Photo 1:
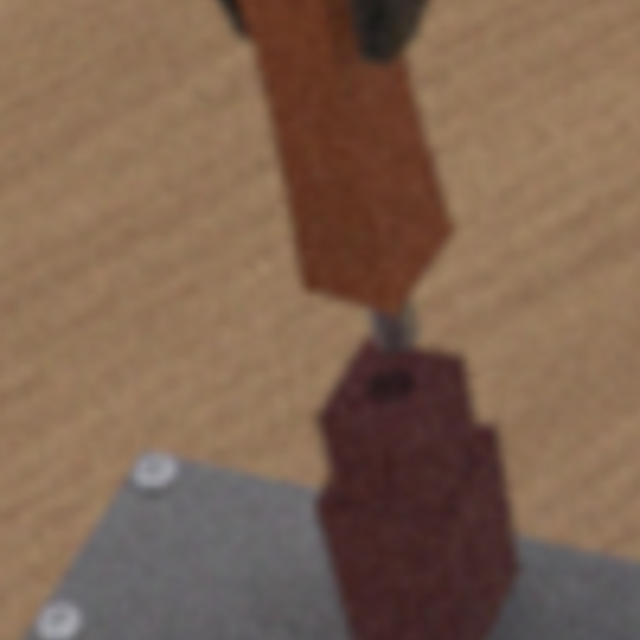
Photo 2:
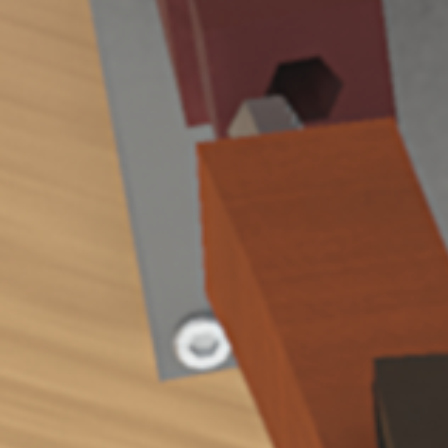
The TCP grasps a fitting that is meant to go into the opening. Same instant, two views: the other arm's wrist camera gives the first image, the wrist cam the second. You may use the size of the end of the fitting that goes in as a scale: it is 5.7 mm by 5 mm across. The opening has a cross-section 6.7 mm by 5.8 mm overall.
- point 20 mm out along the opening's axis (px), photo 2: (351, 217)
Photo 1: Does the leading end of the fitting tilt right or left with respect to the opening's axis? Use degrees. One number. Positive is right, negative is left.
2
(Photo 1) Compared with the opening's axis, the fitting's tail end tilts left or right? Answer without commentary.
left
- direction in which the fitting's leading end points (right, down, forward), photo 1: [0.07, 0.63, 0.77]
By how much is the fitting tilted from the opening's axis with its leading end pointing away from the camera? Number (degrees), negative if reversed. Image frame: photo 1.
2
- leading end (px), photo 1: (398, 338)
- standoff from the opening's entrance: 4 mm
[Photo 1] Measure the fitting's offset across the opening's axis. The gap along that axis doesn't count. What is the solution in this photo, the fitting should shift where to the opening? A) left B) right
A
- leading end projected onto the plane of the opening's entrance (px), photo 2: (255, 101)
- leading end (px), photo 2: (263, 125)
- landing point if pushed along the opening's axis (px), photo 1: (402, 363)
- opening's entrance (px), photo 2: (303, 91)
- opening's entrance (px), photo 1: (390, 385)
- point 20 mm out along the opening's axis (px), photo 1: (365, 259)
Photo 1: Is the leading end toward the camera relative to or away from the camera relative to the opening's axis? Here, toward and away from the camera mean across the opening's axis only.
away
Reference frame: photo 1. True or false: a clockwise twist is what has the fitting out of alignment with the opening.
True
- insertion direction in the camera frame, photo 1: [0.04, 0.66, 0.75]
